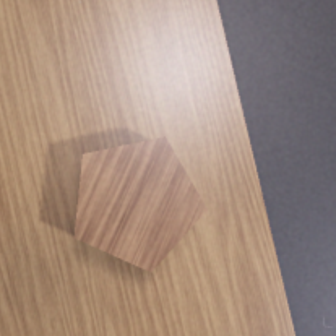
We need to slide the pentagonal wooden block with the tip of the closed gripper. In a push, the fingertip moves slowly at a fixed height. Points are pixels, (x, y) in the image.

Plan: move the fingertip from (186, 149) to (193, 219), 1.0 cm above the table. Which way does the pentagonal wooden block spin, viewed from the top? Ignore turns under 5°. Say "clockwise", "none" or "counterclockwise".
clockwise
